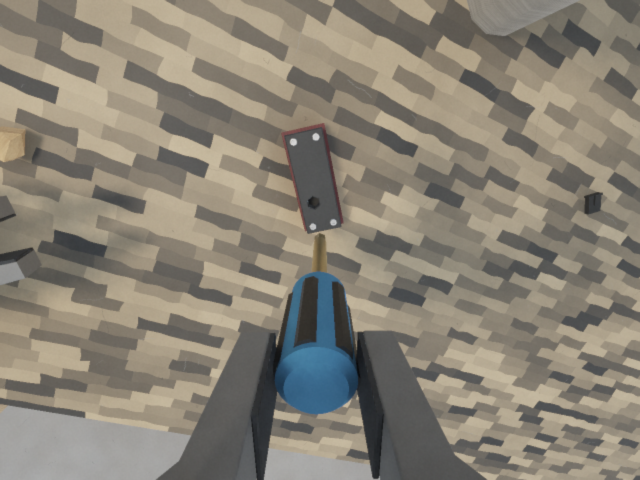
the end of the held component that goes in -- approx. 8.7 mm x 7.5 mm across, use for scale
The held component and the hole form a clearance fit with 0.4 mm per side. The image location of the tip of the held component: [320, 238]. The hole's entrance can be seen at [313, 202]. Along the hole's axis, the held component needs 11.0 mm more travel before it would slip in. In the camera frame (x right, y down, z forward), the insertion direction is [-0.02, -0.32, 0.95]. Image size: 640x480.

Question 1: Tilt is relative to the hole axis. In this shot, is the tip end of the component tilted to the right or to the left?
It's tilted to the right.

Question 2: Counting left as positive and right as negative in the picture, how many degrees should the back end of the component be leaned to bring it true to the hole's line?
-1.9°

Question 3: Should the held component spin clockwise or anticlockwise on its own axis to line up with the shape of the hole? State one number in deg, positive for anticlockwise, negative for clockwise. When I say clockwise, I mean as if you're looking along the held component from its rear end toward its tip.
3.1

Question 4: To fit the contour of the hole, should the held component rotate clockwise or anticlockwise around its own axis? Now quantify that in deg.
anticlockwise, 3.1 deg

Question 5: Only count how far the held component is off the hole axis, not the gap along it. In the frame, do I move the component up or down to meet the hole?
up

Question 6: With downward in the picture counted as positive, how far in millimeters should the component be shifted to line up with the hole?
-23.8 mm
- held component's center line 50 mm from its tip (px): [319, 266]
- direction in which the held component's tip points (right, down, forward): [0.01, -0.32, 0.95]
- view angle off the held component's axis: 18.6 deg
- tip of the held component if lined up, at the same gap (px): [313, 206]
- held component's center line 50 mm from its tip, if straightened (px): [322, 266]
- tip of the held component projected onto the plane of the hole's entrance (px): [319, 233]
